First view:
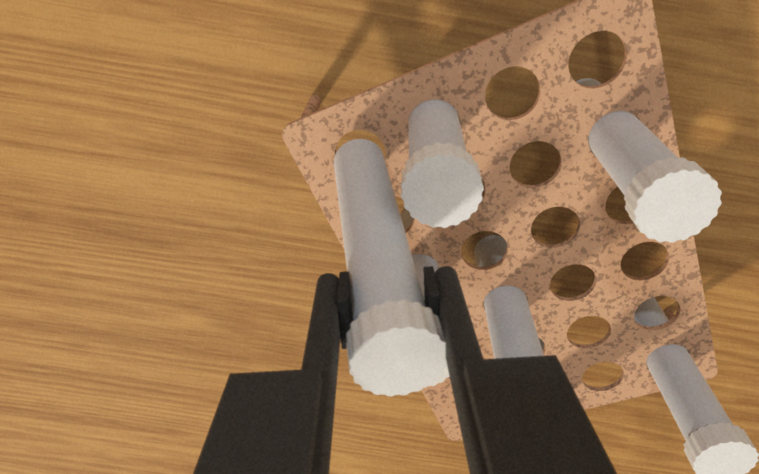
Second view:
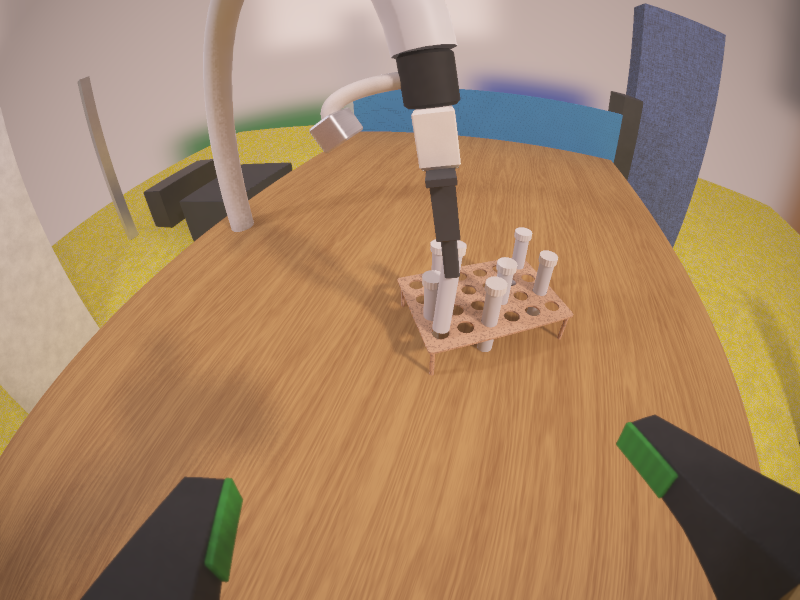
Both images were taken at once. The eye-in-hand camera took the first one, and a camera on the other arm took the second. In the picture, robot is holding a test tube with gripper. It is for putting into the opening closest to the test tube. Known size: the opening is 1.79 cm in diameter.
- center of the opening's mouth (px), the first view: (360, 154)
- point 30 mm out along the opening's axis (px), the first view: (353, 192)
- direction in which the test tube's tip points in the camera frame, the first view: [-0.12, -0.58, 0.80]
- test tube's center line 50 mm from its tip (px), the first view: (376, 247)
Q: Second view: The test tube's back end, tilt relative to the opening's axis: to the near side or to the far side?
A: far side
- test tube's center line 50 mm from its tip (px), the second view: (448, 285)
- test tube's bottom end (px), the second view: (440, 328)
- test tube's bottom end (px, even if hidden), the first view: (358, 160)
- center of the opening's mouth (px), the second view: (440, 332)
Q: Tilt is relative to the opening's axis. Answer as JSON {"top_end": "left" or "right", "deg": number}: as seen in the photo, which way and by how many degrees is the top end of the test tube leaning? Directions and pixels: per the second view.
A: {"top_end": "right", "deg": 5}
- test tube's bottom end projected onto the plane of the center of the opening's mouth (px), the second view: (440, 332)
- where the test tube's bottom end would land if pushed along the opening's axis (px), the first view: (360, 154)
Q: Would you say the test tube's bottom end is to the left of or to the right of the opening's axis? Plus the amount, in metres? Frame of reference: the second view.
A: 0.0000 m
